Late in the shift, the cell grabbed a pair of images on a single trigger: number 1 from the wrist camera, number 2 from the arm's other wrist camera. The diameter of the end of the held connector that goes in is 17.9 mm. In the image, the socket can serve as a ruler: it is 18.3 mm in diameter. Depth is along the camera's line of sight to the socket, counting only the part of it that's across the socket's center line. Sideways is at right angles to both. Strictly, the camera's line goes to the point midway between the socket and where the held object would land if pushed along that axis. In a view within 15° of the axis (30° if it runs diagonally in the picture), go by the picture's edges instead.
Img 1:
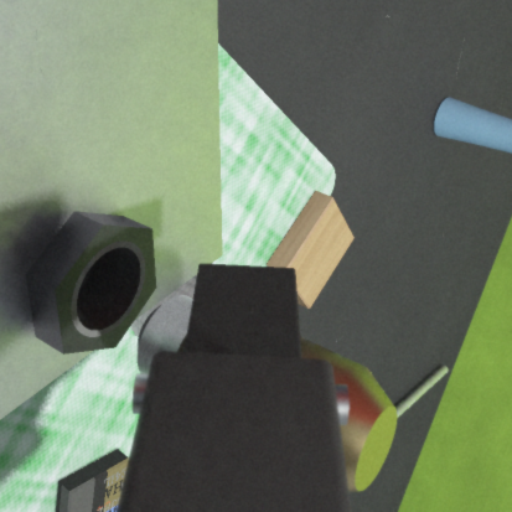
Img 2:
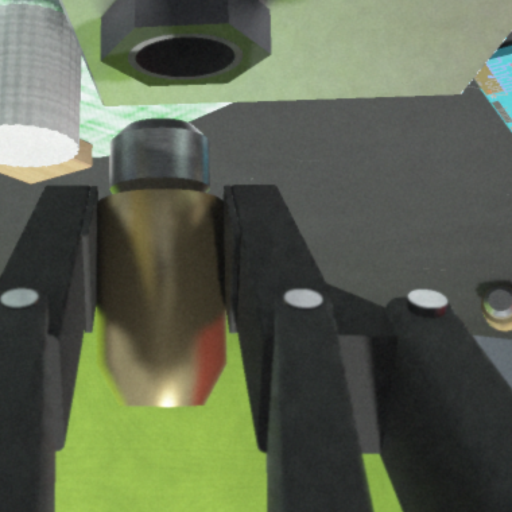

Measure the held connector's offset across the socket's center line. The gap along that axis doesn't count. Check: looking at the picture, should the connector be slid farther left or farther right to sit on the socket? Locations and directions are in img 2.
Farther right
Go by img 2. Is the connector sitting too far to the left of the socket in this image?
Yes
